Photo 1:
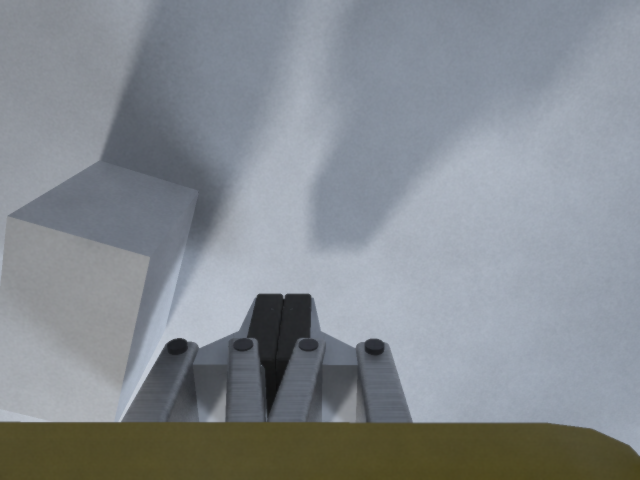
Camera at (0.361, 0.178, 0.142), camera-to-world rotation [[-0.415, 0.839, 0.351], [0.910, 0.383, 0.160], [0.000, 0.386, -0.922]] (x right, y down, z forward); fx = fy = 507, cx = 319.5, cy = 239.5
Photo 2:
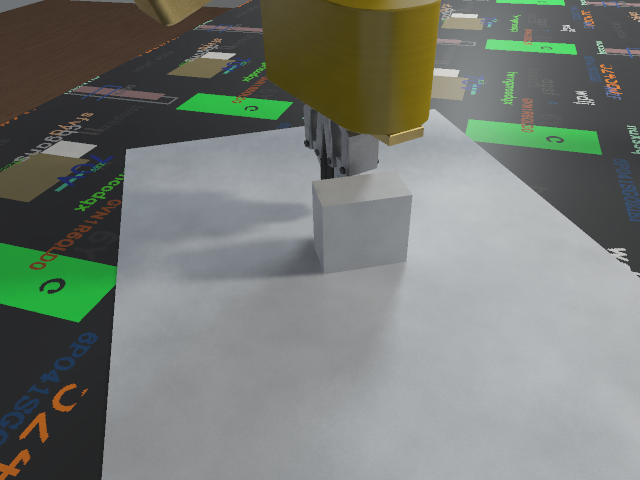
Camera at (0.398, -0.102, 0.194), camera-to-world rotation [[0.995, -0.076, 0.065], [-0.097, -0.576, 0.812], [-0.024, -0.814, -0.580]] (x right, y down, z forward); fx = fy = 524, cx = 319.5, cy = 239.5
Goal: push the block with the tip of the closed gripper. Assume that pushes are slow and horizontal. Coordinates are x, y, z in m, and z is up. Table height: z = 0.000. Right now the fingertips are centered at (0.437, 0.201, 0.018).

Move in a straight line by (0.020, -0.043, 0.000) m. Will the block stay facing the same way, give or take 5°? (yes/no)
no

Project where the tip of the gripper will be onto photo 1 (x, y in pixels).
(121, 326)

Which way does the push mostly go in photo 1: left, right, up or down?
left

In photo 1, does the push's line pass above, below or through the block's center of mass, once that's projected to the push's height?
Below it

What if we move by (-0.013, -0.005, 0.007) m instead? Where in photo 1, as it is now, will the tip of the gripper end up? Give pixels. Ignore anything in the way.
(284, 294)

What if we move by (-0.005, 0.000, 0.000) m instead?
(292, 311)

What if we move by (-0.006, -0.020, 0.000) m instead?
(227, 283)

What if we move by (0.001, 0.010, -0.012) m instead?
(316, 318)

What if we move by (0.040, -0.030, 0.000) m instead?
(144, 394)
